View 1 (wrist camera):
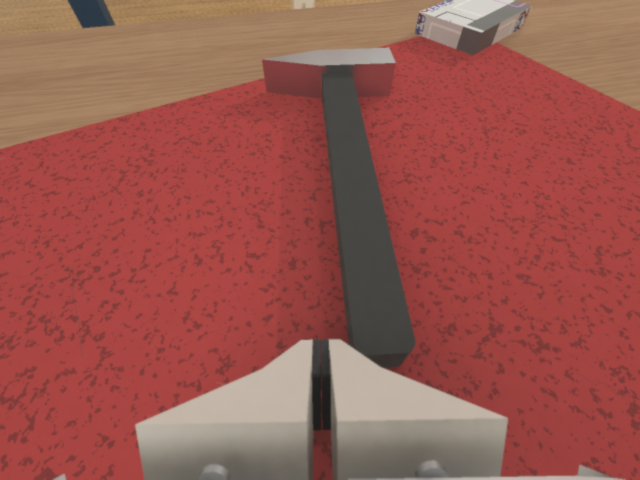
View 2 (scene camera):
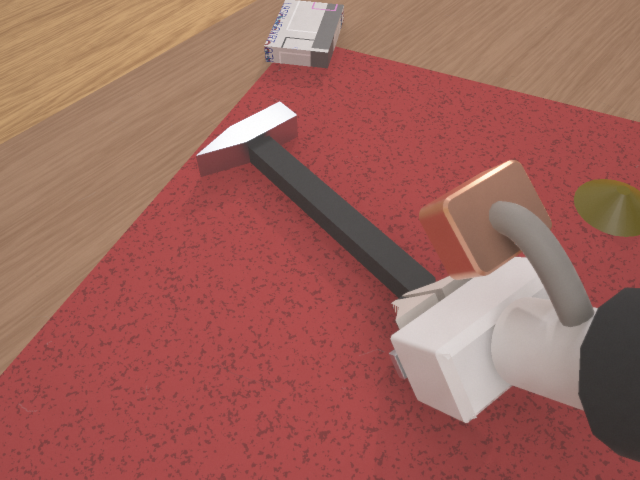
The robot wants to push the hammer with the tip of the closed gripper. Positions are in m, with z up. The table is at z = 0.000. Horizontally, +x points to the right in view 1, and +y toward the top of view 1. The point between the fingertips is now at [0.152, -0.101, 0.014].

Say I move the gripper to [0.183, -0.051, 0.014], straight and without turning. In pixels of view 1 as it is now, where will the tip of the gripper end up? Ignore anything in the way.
[392, 240]

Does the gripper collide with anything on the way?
Yes
